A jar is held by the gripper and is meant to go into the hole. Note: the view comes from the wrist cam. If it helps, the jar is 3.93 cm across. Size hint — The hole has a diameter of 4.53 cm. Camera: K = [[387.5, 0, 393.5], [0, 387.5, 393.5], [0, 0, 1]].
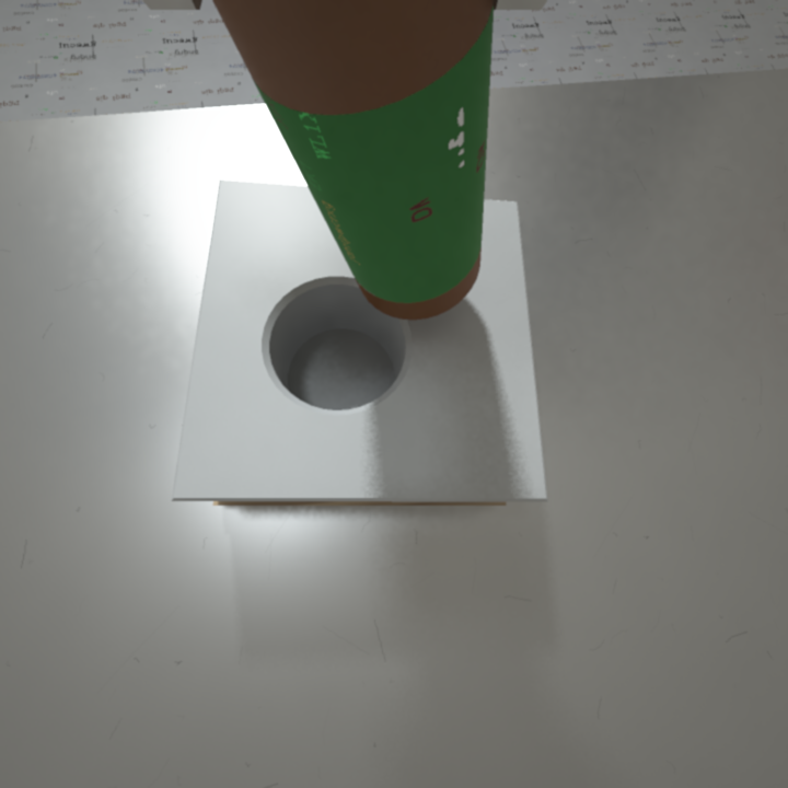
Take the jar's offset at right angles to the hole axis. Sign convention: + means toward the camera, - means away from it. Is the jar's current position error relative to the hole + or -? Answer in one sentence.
The error is -.
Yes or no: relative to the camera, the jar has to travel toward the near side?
Yes
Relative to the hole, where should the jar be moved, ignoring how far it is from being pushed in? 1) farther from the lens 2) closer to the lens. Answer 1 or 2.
2
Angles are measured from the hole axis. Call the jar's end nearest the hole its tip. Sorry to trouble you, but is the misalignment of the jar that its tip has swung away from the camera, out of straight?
Yes
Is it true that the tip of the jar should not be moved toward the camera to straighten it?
No
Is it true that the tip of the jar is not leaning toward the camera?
Yes
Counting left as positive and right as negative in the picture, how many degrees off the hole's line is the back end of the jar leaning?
16°
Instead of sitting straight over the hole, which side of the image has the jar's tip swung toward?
Right
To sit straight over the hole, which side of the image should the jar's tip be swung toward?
Left
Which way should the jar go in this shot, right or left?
It should go left.
